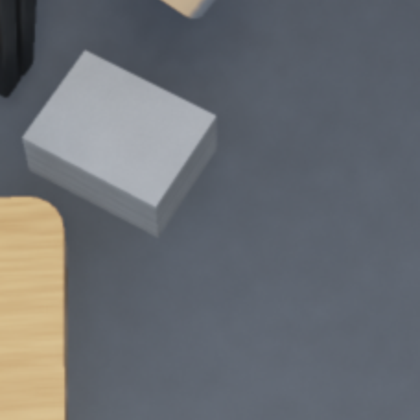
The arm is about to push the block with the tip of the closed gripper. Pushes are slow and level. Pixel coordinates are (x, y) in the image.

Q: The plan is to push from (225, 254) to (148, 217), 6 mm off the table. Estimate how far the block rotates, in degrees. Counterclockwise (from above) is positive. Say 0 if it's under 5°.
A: -12
